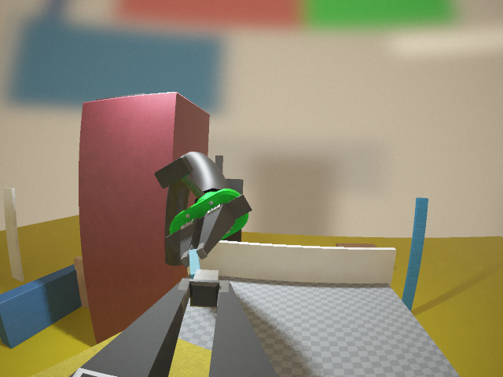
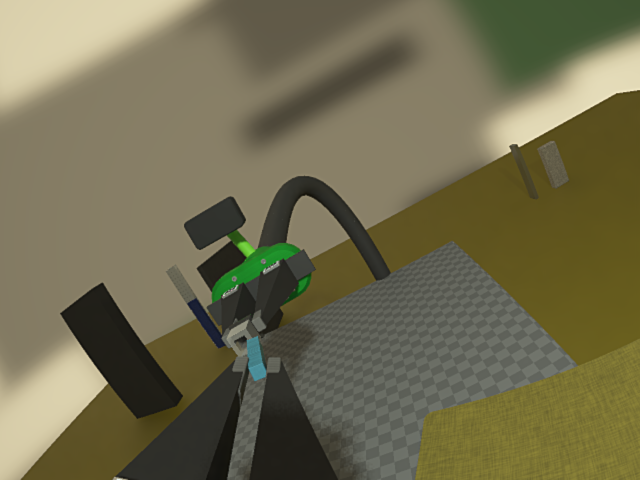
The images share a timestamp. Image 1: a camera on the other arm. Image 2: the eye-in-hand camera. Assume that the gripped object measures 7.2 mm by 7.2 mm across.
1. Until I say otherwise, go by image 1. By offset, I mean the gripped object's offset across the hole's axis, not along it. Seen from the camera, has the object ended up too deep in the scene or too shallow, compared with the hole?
Too deep
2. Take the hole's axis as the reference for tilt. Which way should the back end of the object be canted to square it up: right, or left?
It should be canted right.
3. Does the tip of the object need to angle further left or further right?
Further left
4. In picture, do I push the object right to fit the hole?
Yes
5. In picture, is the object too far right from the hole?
No
